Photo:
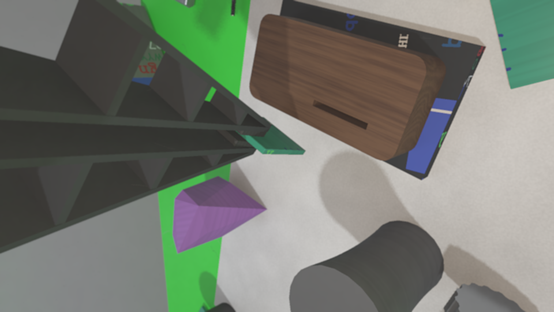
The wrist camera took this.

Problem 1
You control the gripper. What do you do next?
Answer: Swing the held card's rear end 9 degrees down in the image and 16 degrees away from the camera, pivoting on its leading end. Roll it 12 degrees counterclockwise, as seen from its rear end. Shift the held card 4 mm up in the image and 26 mm towards the camera. Then guide it straight in.
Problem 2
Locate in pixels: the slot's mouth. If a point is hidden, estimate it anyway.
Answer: (338, 114)
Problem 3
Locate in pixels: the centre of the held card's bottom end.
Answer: (283, 135)
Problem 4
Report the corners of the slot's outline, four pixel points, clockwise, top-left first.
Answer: (314, 99), (368, 123), (365, 130), (312, 105)
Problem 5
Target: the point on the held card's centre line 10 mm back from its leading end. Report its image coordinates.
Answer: (271, 134)
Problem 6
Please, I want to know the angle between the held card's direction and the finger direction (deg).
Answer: 0
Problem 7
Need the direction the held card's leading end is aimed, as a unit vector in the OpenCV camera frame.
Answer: [0.47, 0.00, 0.88]
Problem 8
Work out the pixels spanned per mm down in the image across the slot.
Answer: 2.8
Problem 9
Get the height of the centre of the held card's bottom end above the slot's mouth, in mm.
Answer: 3
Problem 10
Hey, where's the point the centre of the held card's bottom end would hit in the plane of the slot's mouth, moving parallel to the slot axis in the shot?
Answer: (288, 134)
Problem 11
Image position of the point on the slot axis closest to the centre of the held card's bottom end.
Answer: (333, 114)
